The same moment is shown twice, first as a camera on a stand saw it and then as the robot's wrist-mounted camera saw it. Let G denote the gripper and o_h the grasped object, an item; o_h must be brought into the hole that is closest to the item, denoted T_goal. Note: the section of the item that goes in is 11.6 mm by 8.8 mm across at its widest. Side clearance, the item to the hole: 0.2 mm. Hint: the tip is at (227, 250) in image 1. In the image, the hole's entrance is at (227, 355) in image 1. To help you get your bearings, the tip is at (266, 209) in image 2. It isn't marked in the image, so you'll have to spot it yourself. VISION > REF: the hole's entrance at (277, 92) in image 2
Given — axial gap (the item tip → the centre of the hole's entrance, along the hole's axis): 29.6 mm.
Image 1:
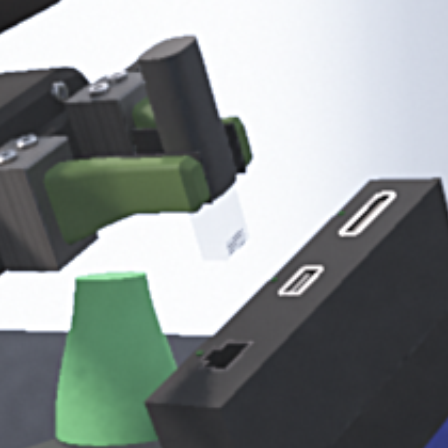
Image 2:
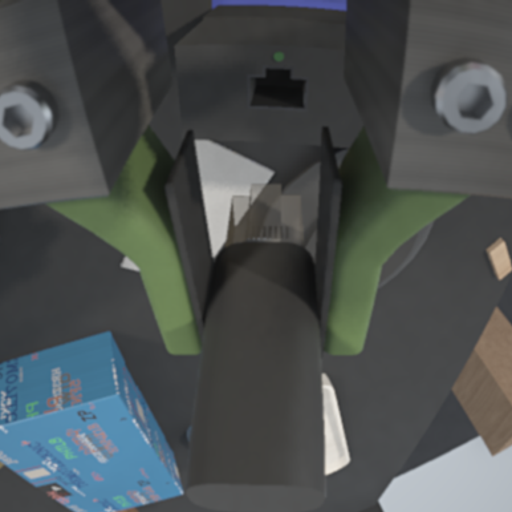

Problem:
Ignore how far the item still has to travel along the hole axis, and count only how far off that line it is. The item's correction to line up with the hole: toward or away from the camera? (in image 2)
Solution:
Toward
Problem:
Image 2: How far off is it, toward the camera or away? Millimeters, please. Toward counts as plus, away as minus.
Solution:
-11.2 mm
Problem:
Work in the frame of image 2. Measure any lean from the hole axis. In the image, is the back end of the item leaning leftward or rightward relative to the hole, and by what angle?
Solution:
Rightward, 2°
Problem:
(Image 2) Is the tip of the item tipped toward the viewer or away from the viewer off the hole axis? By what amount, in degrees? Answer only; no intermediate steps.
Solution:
0°
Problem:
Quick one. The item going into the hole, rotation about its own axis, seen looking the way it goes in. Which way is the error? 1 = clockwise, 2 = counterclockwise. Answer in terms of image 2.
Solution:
2
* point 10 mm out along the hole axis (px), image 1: (214, 320)
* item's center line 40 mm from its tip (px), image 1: (178, 86)
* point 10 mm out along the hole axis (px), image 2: (275, 108)
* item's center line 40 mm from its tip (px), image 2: (258, 424)
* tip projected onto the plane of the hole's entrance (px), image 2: (274, 137)
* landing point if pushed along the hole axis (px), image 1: (262, 358)
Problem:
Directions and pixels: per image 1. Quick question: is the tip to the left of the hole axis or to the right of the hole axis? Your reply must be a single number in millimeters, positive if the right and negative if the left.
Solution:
8.1
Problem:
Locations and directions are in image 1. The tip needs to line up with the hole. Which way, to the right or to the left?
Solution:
left
